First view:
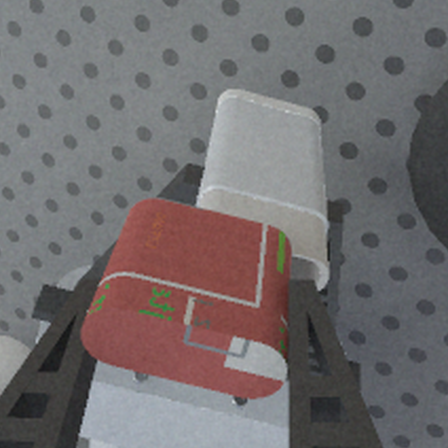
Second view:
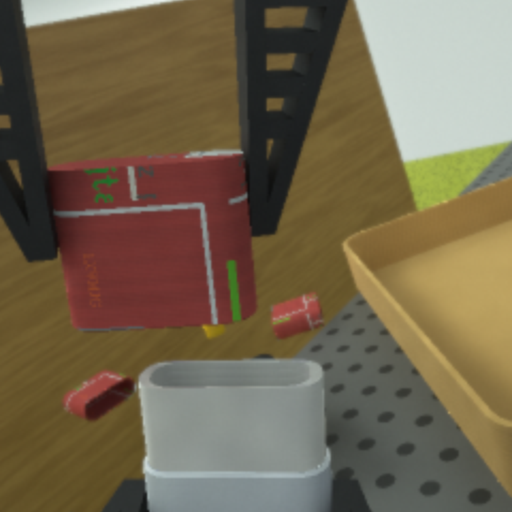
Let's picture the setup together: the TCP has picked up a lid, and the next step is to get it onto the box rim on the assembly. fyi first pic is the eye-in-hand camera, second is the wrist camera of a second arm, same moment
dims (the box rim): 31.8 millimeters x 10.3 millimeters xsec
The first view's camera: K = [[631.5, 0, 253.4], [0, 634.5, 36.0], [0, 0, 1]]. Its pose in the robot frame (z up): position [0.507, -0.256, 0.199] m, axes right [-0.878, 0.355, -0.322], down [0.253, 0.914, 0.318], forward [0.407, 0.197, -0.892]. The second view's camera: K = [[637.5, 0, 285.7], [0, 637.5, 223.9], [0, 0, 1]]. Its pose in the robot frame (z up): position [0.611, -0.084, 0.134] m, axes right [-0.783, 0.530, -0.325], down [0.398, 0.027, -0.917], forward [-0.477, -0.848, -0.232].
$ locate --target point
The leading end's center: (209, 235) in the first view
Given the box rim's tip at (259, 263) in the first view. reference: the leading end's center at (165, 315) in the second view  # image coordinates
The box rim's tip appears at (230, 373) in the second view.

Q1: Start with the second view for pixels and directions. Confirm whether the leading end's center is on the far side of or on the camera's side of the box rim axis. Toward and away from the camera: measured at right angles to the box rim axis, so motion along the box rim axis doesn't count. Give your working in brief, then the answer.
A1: The second view: leading end at (165, 315), box rim at (230, 373)
The first view: leading end at (209, 235), box rim at (259, 263)
Let g be the gap along the axis, d the offset away from the second view's camera, and s the offset to the right in the second view
s ≈ -10.5 mm
In the second view it looks 11.8 mm out along the axis: 0.89 g + 0.45 d + 0.02 s = 11.8
In the first view it looks -4.8 mm out along the axis: 0.67 g - 0.74 d - 0.01 s = -4.8
Solving: g = 7.0 mm, d = 12.9 mm
=> far side

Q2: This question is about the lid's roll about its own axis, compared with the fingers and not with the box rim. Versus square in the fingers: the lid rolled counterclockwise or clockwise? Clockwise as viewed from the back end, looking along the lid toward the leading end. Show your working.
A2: Across its leading end, its midline runs from (75, 320) to (257, 309)
Square in the fingers, that would run from (70, 330) to (255, 300)
So it's rolled about 16° clockwise
=> clockwise

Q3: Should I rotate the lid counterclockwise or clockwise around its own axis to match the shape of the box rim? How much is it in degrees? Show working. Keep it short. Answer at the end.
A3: Across its leading end, its midline runs from (75, 320) to (257, 309)
Matched to the box rim, that would run from (77, 319) to (256, 310)
So it's rolled about 2° counterclockwise
=> clockwise, 2°

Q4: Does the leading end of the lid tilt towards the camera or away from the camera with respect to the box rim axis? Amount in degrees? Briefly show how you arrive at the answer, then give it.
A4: If it were straight, the lid would be seen about 69° from end-on
It's seen about 69° from end-on
Its back end leans 69 - 69 = 0°
=> 0°

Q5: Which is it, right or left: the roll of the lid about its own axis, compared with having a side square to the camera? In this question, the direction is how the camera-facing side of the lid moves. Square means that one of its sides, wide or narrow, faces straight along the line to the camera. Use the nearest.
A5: left
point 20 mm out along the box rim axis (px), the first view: (255, 337)
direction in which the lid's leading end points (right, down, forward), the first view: [0.08, -0.38, 0.92]
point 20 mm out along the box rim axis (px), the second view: (221, 262)
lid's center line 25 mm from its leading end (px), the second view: (148, 183)
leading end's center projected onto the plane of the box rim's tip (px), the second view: (169, 349)
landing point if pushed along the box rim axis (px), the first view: (213, 213)

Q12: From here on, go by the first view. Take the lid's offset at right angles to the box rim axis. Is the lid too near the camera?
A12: Yes

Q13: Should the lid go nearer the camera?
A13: No

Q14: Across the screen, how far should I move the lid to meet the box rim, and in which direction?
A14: 11.4 mm to the right

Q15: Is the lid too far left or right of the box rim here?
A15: left

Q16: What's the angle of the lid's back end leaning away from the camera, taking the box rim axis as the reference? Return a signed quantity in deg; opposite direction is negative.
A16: 0
